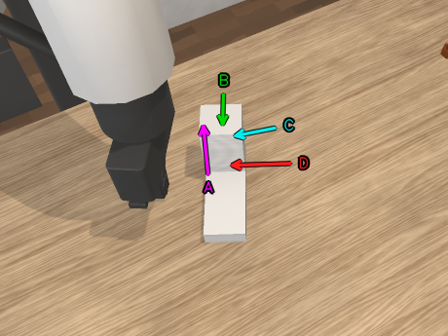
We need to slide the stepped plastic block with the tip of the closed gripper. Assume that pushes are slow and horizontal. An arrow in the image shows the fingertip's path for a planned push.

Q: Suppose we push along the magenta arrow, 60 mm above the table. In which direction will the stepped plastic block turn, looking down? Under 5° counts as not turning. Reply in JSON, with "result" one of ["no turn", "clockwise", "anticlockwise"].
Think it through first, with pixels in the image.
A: The push goes from (208, 173) to (203, 126).
In the image, it goes mostly up.
The center of mass is at (224, 161). Projected to the push's height, it's at (220, 135).
The push's line passes left of the center of mass.
Pushing up, left of the center of mass, turns it clockwise.
Answer: {"result": "clockwise"}
